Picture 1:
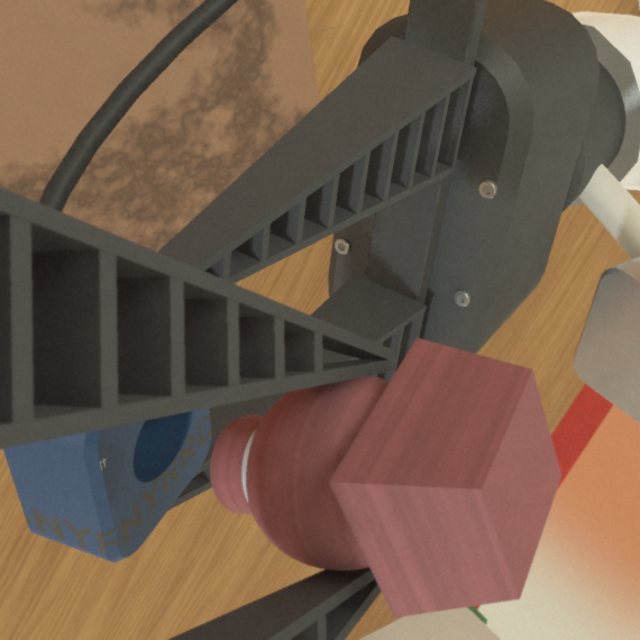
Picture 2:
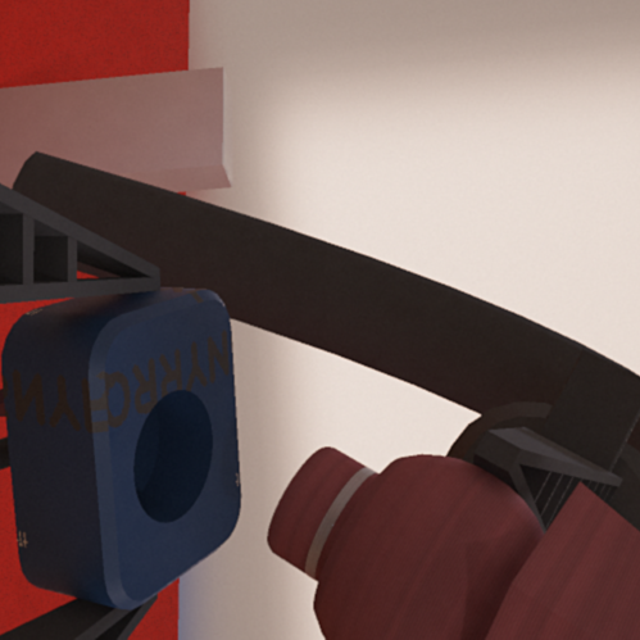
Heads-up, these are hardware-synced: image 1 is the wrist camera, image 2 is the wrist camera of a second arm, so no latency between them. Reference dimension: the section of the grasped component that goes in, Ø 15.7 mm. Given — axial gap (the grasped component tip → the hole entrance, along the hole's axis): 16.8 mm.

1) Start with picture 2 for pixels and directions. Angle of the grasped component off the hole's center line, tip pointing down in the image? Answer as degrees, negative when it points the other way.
-20.8

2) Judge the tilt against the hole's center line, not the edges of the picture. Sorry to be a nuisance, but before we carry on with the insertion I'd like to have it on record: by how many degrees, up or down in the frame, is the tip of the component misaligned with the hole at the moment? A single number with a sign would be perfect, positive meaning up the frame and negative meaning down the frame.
+20.8°

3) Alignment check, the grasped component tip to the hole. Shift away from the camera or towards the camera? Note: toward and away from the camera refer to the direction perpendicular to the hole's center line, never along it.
towards

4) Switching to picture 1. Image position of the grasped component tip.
(242, 463)

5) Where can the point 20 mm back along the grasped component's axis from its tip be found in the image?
(348, 470)

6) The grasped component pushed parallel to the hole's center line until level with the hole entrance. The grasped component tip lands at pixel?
(148, 430)

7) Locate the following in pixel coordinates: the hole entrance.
(165, 432)

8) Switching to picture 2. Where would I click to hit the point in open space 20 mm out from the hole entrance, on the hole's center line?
(304, 475)

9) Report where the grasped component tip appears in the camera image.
(299, 497)

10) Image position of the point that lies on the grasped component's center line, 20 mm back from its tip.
(432, 578)

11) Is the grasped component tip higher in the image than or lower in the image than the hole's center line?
lower

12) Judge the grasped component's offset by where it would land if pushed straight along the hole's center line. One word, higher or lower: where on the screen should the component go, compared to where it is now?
higher

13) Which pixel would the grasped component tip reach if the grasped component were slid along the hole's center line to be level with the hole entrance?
(195, 479)

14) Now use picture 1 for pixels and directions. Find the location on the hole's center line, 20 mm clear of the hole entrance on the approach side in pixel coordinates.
(273, 469)

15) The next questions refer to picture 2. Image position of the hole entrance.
(175, 455)

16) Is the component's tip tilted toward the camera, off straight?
Yes.

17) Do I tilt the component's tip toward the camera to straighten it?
No.

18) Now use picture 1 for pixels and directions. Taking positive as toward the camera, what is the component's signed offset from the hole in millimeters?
+6.3 mm

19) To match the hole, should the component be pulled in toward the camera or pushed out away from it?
Pushed out
